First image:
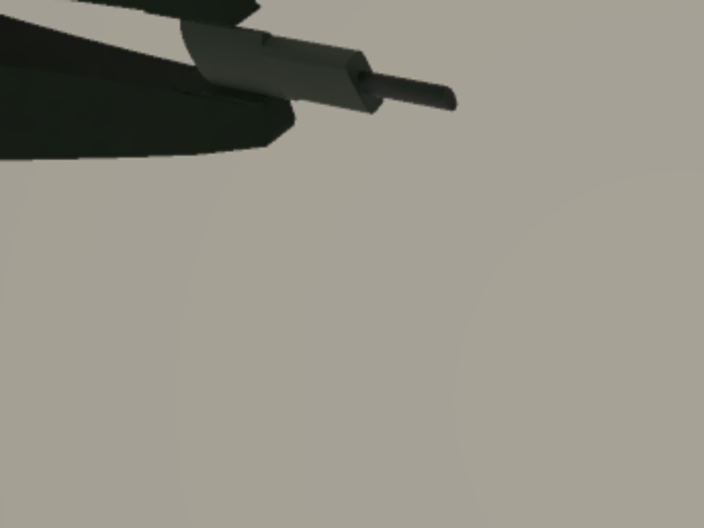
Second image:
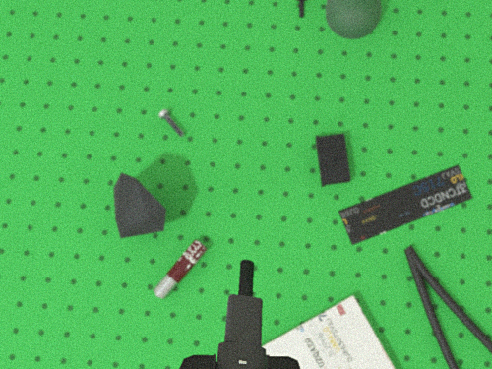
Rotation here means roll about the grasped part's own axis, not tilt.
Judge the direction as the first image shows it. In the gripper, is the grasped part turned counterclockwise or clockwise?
counterclockwise
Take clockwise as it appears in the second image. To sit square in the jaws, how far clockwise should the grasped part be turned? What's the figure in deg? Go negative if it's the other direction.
-10
